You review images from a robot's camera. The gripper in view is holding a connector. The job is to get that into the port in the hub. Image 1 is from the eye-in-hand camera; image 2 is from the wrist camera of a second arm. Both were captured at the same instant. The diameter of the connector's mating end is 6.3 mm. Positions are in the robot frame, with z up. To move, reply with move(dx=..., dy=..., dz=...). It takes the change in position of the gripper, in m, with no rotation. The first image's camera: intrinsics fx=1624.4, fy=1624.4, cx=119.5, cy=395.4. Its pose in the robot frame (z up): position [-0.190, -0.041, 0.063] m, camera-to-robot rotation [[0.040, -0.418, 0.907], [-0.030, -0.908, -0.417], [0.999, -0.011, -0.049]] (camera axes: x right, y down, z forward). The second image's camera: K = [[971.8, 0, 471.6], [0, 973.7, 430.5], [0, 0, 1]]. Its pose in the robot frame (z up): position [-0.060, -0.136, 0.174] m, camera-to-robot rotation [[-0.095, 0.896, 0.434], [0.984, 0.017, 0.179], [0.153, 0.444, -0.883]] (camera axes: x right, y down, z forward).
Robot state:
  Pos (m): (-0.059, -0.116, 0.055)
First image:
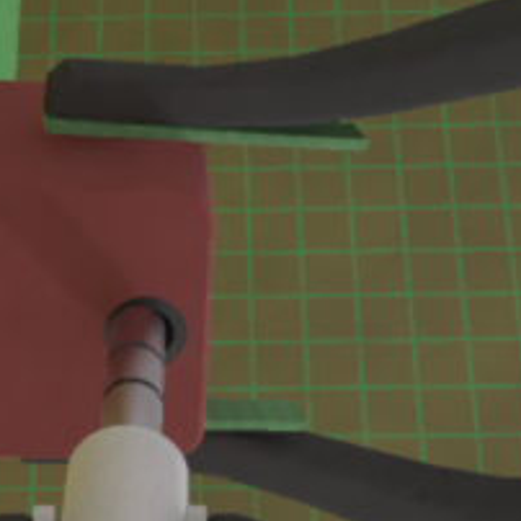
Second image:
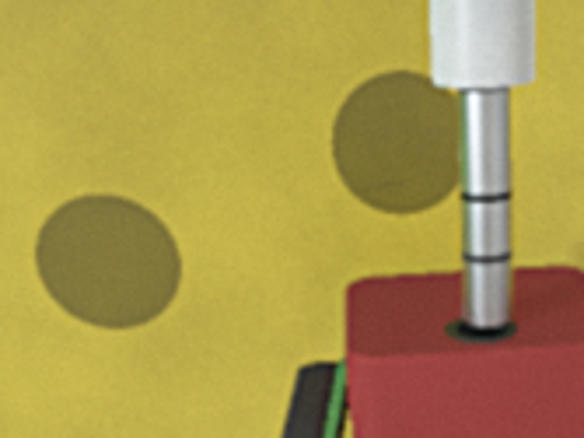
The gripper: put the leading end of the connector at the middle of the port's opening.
move(dx=0.000, dy=-0.001, dz=0.001)
